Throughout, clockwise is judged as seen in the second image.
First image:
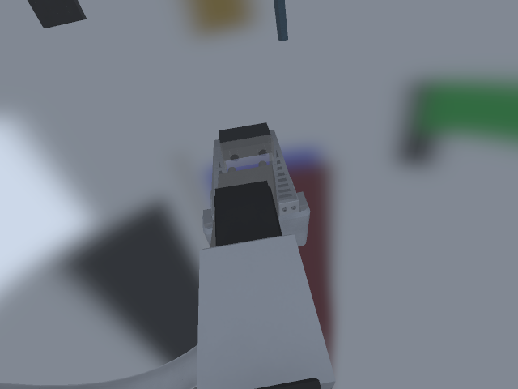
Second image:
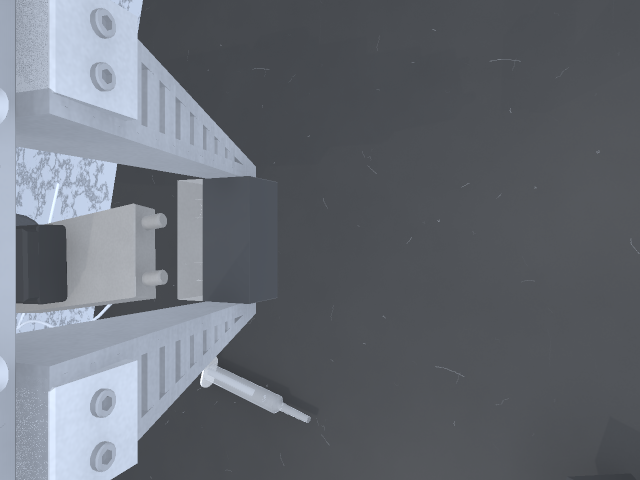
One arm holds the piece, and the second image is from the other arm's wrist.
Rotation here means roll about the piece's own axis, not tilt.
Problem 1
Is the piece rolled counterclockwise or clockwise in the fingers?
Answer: Clockwise
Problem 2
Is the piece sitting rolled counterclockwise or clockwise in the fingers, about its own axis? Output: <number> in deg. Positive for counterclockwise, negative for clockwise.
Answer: -8.0
